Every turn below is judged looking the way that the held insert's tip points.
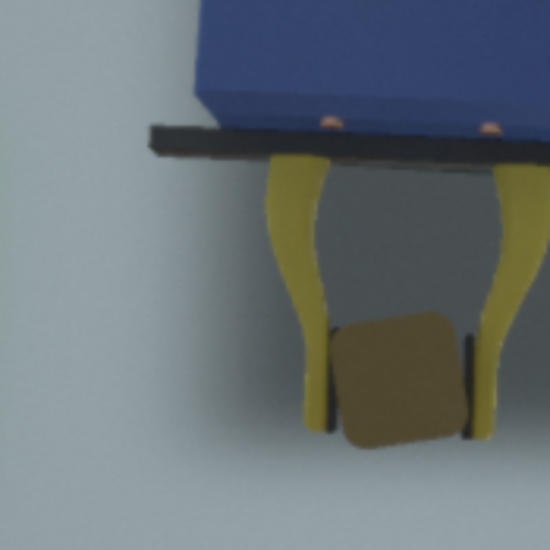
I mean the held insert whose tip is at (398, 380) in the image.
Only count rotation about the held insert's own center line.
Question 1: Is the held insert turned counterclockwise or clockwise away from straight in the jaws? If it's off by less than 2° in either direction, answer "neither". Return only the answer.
Clockwise

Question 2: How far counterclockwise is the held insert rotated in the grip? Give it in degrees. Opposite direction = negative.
-12
